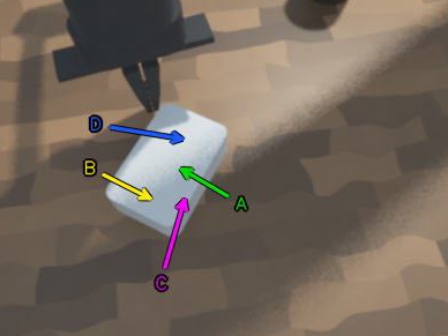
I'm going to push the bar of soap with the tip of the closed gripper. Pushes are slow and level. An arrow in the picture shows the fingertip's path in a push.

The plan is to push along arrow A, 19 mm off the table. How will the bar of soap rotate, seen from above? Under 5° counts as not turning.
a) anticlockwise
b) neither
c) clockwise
b
